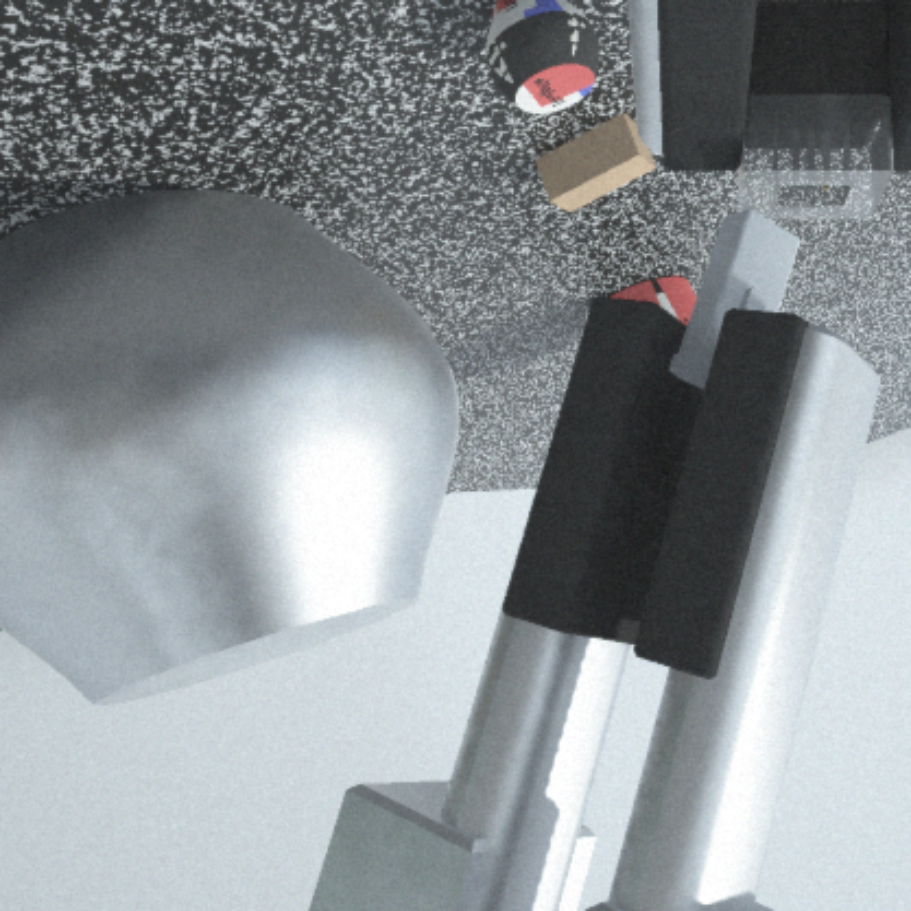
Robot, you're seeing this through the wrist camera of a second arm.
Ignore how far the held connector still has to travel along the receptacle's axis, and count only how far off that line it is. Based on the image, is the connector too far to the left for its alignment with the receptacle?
Yes

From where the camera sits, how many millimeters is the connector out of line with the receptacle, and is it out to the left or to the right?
6.6 mm, to the left

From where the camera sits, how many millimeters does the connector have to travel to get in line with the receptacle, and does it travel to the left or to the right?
6.6 mm, to the right

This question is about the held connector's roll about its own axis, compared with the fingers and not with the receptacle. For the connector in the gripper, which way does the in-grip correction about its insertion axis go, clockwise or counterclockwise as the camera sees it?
clockwise

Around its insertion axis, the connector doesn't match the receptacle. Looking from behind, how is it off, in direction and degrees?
Clockwise by 32°

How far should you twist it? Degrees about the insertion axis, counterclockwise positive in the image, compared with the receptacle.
+32

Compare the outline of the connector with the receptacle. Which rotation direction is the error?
Clockwise

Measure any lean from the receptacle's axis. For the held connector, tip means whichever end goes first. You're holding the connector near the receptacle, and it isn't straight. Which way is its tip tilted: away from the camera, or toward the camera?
away

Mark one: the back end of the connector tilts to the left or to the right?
left

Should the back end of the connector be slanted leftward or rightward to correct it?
It should be slanted rightward.

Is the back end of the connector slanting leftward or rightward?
It slants leftward.
